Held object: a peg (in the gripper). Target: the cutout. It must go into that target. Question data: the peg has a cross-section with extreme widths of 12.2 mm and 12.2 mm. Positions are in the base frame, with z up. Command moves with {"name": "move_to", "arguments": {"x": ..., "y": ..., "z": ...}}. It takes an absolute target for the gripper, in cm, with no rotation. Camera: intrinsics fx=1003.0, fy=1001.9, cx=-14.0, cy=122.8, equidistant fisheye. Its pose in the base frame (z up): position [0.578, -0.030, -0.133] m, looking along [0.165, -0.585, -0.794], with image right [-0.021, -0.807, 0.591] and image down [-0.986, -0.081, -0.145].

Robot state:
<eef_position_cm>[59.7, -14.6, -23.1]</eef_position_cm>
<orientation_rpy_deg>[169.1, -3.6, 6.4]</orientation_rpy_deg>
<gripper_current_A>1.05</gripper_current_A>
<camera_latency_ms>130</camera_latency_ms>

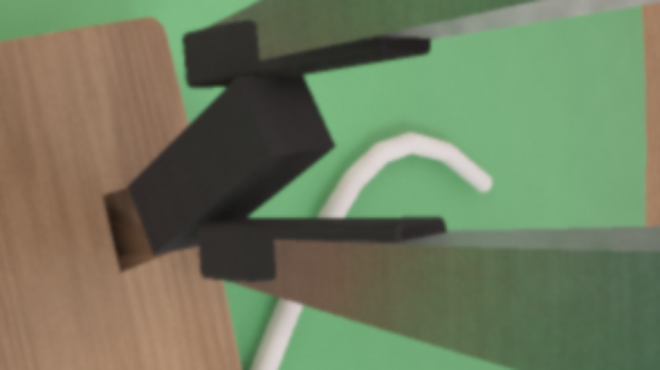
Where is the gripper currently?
[59.7, -14.6, -23.1]
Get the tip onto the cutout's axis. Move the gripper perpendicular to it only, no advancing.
{"name": "move_to", "arguments": {"x": 59.6, "y": -14.6, "z": -23.1}}
